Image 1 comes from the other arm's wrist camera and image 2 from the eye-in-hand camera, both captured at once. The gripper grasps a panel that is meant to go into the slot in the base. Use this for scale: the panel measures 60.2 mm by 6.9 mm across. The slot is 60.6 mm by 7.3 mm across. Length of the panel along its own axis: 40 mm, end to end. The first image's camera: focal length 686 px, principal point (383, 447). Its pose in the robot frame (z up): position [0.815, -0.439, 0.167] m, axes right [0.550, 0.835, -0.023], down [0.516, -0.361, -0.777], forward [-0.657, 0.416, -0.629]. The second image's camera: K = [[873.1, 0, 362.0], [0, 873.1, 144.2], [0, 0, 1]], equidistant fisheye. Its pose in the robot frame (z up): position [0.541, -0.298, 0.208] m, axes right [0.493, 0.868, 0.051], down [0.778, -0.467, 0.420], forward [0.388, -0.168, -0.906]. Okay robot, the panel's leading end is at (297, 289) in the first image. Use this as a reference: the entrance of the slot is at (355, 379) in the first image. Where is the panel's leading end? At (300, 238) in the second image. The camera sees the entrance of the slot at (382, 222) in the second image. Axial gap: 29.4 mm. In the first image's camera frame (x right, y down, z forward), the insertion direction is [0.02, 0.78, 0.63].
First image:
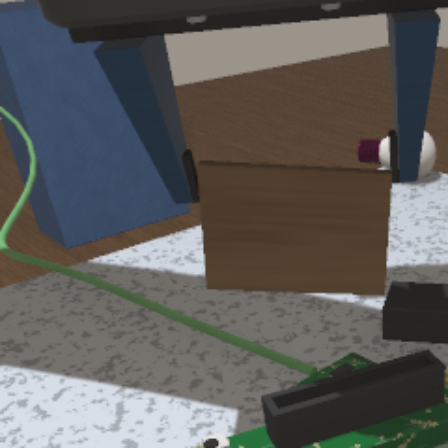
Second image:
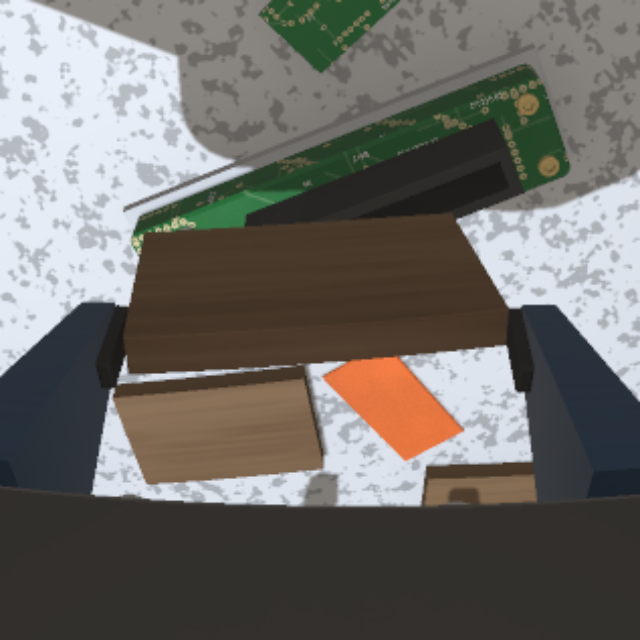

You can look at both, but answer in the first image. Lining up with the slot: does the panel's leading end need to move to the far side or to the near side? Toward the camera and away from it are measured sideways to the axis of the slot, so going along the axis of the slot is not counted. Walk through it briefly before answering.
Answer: The first image: leading end at (297, 289), slot at (355, 379)
The second image: leading end at (300, 238), slot at (382, 222)
Let g be the gap along the axis, d the offset away from the first image's camera, and s the offset to the right in the first image
s ≈ -17.7 mm
In the first image it looks 32.1 mm out along the axis: 0.84 g + 0.55 d + 0.02 s = 32.1
In the second image it looks 0.9 mm out along the axis: 0.5 g - 0.86 d + 0.08 s = 0.9
Solving: g = 29.3 mm, d = 14.3 mm
Answer: near side

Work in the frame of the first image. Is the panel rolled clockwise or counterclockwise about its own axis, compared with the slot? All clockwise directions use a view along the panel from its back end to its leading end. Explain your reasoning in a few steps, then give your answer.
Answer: Across its leading end, its midline runs from (208, 286) to (383, 292)
Matched to the slot, that would run from (210, 298) to (375, 281)
So it's rolled about 22° clockwise
Answer: clockwise

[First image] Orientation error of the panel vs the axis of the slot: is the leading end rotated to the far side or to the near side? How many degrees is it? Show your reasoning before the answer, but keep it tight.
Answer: Leading end at (297, 289)
30 mm back along its center line: (296, 199)
If it were straight, that would be at (287, 202)
The difference has a component of 3.4 px to the far side
At about 1.08 px/mm, that's 3.4 / 1.08 = 3.1 mm
Its back end leans asin(3.1 / 30) = 6° that way, so its leading end points to the near side
Answer: near side, 6°

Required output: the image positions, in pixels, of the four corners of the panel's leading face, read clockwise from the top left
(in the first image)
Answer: (209, 282), (383, 288), (384, 295), (206, 289)

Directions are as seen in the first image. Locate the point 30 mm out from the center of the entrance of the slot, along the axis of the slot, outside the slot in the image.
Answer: (351, 303)

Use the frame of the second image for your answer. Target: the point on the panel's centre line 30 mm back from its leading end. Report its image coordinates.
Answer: (314, 314)

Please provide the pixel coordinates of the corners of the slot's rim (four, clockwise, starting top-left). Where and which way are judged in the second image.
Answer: (257, 255), (499, 162), (509, 188), (271, 278)

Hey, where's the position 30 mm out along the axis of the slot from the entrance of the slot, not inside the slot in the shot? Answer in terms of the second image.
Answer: (392, 296)

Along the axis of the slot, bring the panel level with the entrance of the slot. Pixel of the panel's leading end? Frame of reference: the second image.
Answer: (301, 171)

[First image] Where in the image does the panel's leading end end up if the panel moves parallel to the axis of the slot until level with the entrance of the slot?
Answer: (305, 362)

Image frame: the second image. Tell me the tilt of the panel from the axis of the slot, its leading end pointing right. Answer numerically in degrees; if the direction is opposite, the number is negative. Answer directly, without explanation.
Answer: -5

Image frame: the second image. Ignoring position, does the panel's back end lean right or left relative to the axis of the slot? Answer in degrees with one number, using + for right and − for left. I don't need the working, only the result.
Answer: 5

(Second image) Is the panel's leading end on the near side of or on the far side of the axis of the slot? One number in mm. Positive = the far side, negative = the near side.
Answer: -14.6

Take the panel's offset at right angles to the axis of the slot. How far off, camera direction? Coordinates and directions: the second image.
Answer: 14.6 mm too close to the camera.

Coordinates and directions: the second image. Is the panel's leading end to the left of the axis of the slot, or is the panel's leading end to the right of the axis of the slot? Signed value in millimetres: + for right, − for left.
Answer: -17.6

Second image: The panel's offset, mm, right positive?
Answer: -17.6 mm
